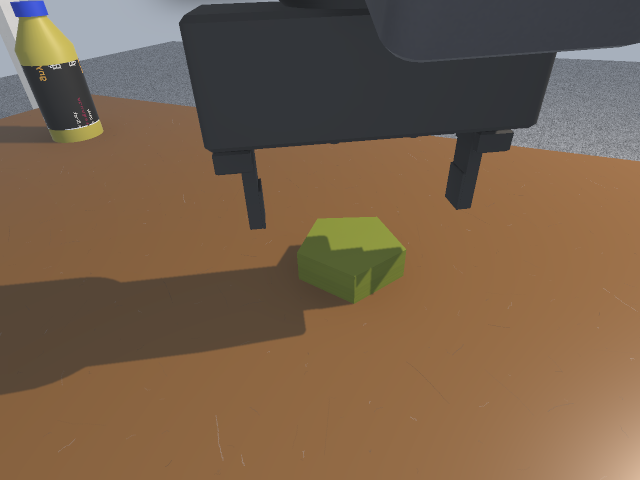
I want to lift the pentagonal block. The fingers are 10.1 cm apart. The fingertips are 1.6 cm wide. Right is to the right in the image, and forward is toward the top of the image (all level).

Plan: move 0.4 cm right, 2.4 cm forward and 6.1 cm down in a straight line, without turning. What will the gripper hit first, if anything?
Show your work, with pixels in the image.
Path of the gripper's tip: (360, 211) to (359, 271)
Height above the table: 5.2 cm to -0.9 cm
After 5.7 cm, a finger hits the table at (282, 280).
Answer: The table
